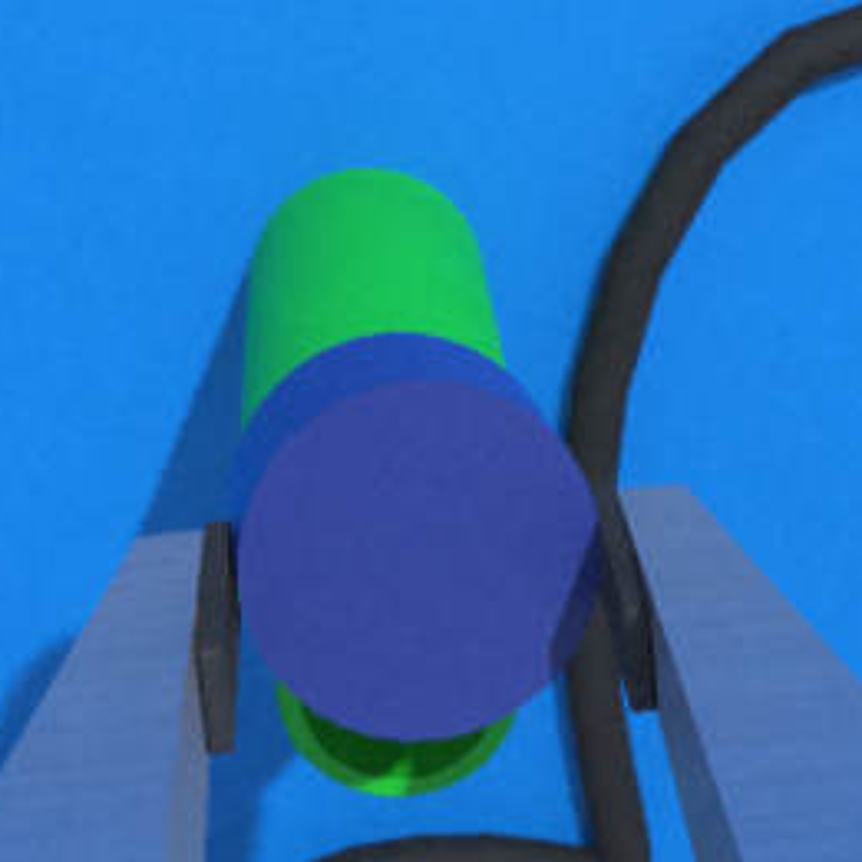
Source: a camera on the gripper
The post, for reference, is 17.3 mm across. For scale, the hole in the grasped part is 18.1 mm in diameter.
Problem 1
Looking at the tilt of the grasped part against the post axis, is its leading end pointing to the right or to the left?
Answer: left
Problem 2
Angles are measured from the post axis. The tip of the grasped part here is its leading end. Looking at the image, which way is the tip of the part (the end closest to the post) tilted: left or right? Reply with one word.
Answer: left
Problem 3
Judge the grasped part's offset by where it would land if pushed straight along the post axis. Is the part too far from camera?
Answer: No
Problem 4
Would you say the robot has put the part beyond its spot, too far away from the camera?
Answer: No
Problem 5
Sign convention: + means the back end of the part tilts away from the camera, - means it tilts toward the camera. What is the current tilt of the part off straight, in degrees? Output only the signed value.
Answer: -8
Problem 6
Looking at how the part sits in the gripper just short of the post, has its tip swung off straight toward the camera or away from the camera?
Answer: Its tip has swung 8° away from the camera.
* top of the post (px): [398, 688]
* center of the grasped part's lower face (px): [395, 498]
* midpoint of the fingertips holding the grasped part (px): [413, 547]
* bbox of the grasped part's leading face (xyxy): [227, 331, 562, 663]
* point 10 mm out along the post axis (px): [404, 766]
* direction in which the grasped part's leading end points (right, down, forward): [-0.09, -0.06, 0.99]
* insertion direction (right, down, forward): [-0.01, -0.20, 0.98]
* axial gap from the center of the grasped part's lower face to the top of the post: 8.1 mm
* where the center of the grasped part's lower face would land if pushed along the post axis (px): [391, 446]
